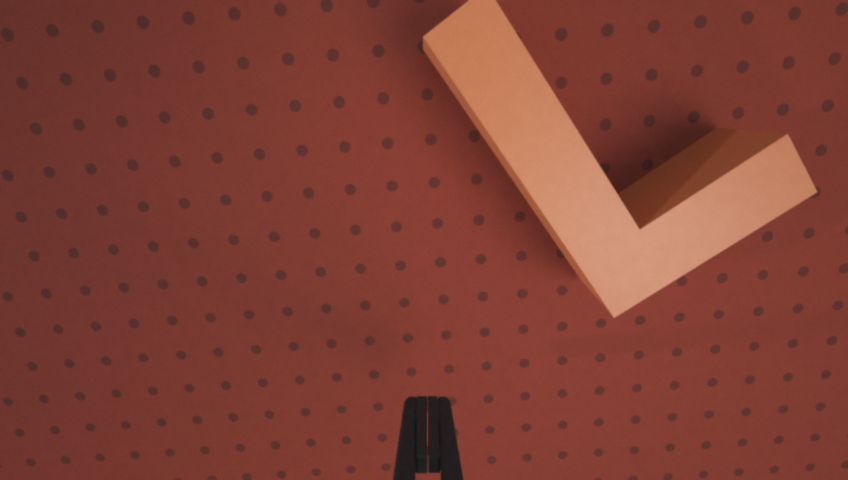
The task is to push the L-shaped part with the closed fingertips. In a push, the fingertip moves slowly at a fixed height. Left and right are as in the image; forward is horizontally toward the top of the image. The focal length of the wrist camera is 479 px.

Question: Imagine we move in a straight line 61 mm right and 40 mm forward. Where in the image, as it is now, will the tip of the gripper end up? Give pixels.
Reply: (699, 249)

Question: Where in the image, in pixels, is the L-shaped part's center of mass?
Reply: (592, 173)

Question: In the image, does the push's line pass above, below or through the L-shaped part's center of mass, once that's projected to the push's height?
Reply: Below it

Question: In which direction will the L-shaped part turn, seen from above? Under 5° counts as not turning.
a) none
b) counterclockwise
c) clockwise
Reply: b
